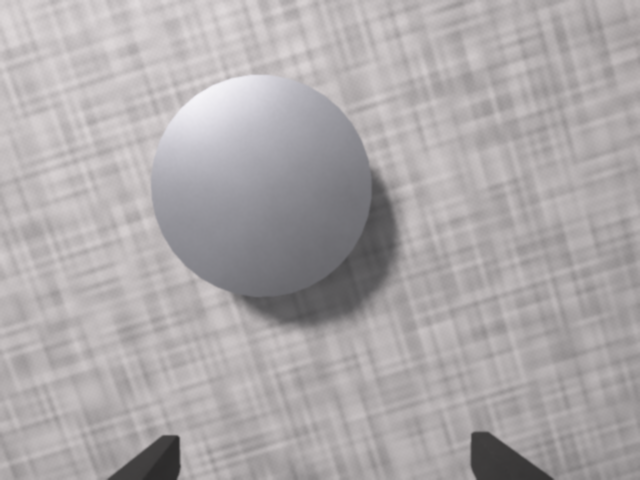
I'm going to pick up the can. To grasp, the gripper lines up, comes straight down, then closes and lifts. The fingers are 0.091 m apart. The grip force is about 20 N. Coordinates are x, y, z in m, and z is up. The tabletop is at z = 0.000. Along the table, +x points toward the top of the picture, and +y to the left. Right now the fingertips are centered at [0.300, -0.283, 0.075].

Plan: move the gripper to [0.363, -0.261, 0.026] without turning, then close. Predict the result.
It's held firmly, and lifts cleanly.

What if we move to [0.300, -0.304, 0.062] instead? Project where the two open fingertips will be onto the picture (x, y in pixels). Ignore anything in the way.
[252, 432] and [519, 429]

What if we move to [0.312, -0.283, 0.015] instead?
[219, 354] and [426, 352]

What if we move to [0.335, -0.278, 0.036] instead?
[194, 314] and [426, 312]

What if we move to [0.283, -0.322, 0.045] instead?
[305, 452] and [543, 449]
